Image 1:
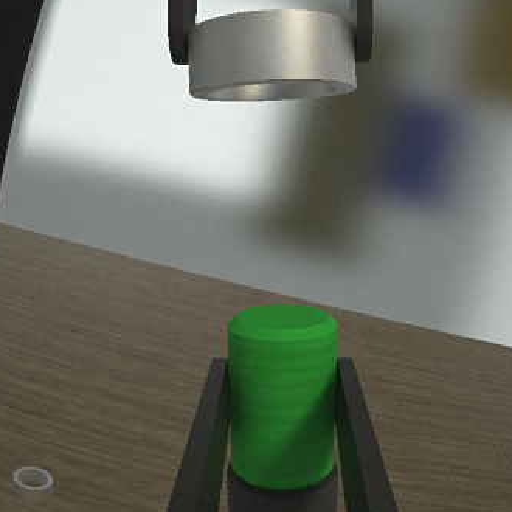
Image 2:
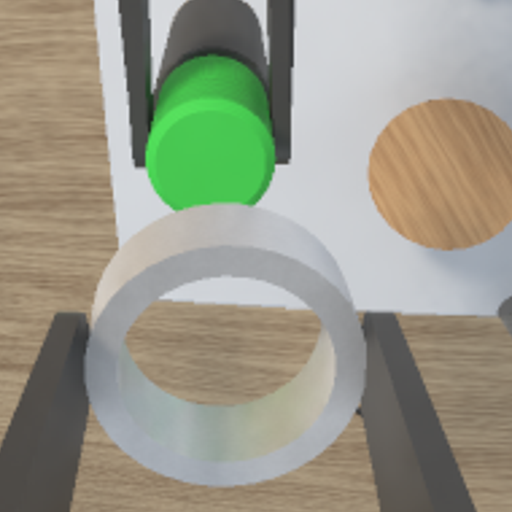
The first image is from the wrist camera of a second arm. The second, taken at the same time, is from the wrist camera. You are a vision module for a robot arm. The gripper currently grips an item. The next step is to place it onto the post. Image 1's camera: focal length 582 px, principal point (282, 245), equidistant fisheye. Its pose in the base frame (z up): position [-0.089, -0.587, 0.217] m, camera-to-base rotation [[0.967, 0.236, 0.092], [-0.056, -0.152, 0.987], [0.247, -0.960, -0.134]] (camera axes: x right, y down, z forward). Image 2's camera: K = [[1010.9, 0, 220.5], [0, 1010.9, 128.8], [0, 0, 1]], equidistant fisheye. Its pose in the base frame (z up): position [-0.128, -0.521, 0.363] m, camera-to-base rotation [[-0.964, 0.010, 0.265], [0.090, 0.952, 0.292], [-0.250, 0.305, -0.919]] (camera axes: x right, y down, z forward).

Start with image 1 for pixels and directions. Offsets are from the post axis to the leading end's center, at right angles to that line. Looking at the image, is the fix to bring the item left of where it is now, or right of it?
The fix is to bring it right.
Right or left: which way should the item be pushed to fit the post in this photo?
It should be pushed to the right.
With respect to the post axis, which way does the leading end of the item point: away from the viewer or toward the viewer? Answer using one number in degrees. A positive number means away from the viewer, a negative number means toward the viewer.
-1
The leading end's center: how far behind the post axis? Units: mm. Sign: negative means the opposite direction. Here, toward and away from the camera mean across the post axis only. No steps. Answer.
8
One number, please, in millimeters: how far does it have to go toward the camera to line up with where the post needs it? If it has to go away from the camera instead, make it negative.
+8 mm
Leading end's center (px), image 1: (272, 92)
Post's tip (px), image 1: (282, 316)
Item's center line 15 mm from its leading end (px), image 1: (270, 31)
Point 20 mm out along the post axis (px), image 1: (282, 230)
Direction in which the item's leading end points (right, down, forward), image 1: [0.04, 0.99, 0.14]
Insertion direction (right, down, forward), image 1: [0.00, 0.99, 0.15]
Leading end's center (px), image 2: (222, 322)
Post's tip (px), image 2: (210, 164)
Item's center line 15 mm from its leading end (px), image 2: (226, 374)
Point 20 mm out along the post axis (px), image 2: (208, 200)
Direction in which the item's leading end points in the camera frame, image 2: [-0.04, -0.30, 0.95]
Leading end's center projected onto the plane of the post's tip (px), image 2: (222, 199)
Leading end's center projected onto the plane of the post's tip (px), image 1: (273, 307)
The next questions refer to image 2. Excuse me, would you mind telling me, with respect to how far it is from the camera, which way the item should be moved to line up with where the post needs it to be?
Nearer the camera
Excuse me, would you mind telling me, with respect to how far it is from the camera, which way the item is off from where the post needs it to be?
Too far from the camera
